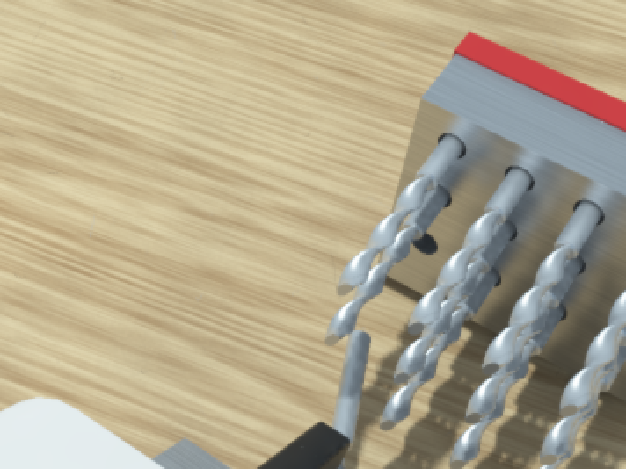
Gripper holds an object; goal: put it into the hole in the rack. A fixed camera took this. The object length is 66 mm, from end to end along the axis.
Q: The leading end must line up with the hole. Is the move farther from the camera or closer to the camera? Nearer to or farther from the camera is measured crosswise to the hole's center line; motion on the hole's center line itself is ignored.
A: Closer
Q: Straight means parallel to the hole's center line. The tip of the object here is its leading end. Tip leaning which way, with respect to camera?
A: Away from the camera.
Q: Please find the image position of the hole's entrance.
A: [424, 242]
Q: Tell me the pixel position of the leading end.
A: [359, 336]
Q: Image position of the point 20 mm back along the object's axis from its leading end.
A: [347, 408]
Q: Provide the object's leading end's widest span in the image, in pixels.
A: 19 px
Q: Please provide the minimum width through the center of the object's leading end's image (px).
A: 12 px
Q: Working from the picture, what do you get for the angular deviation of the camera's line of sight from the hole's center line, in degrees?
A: 48°
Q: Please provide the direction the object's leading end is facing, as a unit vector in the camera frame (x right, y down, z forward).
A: [0.25, -0.58, 0.77]
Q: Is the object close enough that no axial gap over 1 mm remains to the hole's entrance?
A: No
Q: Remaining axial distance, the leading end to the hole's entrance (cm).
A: 3.1 cm
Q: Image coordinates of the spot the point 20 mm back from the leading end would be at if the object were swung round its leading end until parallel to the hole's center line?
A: [315, 397]
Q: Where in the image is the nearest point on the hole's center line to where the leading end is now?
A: [361, 329]
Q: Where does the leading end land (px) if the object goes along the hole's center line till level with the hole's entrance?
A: [422, 250]
